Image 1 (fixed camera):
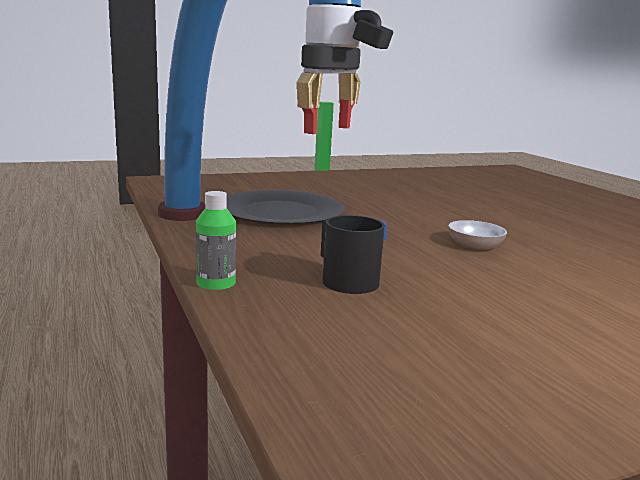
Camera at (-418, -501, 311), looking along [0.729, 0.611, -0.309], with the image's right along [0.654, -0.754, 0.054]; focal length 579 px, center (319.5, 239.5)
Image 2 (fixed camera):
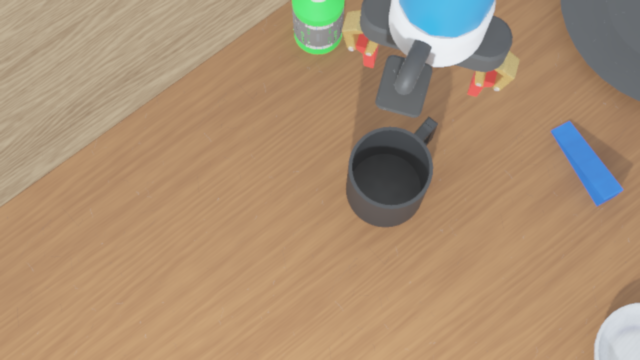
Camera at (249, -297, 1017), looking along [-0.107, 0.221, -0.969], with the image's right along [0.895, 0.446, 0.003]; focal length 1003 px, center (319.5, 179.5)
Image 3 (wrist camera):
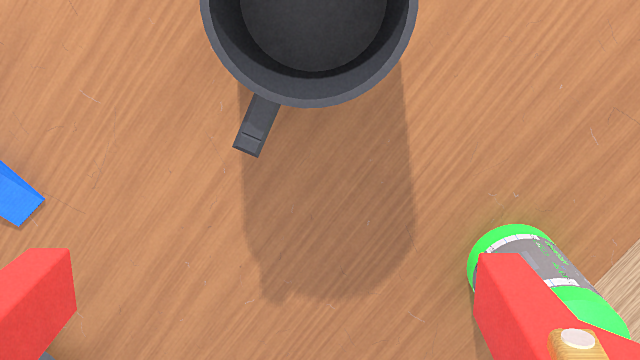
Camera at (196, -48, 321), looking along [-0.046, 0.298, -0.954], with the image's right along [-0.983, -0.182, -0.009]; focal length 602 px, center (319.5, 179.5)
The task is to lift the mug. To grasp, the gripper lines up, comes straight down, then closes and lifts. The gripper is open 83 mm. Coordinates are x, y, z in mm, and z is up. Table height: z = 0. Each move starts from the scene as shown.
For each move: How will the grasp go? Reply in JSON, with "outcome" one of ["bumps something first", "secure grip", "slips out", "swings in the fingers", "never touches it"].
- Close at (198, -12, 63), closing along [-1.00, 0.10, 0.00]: {"outcome": "secure grip"}
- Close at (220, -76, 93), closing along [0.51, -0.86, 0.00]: {"outcome": "never touches it"}
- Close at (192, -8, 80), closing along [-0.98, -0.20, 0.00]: {"outcome": "slips out"}
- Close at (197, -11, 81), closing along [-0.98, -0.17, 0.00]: {"outcome": "slips out"}
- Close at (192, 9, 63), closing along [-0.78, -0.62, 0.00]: {"outcome": "slips out"}
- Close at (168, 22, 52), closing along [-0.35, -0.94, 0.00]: {"outcome": "never touches it"}
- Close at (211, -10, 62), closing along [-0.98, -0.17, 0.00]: {"outcome": "bumps something first"}
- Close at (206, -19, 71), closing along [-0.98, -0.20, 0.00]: {"outcome": "bumps something first"}
